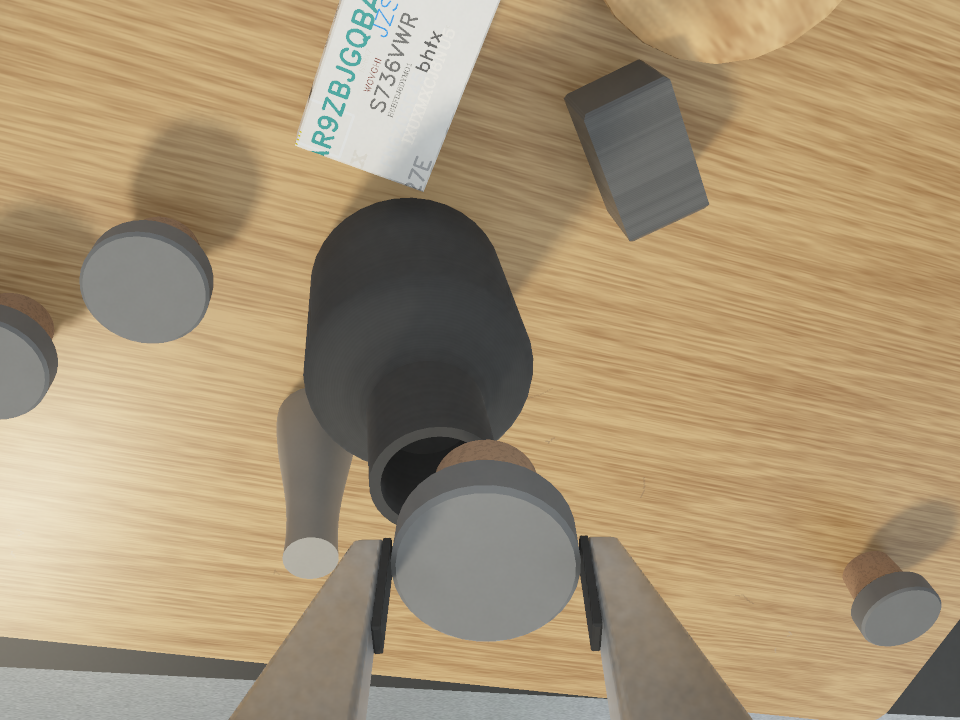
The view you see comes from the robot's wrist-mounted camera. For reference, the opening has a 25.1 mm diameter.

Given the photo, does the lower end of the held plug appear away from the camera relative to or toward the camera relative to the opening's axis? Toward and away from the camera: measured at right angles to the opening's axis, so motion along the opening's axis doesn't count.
Toward
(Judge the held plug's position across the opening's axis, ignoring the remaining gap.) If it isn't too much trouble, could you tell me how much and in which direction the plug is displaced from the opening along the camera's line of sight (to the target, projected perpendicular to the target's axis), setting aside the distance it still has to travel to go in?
6.3 mm toward the camera
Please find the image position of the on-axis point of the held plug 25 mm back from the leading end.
[485, 557]
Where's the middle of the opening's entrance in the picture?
[436, 481]
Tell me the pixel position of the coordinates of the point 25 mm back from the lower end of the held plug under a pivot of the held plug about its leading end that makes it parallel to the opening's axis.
[505, 569]
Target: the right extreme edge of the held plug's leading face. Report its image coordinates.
[538, 479]
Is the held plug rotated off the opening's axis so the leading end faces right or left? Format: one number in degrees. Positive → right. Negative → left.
7
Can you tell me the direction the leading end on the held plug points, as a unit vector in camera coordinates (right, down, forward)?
[0.01, -0.40, 0.92]
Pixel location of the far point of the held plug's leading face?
[492, 529]
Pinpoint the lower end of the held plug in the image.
[486, 485]
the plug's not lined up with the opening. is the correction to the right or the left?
to the left
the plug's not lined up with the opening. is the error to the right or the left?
to the right
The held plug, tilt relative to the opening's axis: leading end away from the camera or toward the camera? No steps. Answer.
Away
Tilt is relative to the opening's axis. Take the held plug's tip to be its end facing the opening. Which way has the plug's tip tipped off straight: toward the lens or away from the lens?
Away from the lens, by 8°.
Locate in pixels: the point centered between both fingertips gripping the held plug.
[485, 548]
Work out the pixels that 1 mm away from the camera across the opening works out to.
3.5
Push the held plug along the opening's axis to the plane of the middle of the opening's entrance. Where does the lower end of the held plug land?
[478, 451]
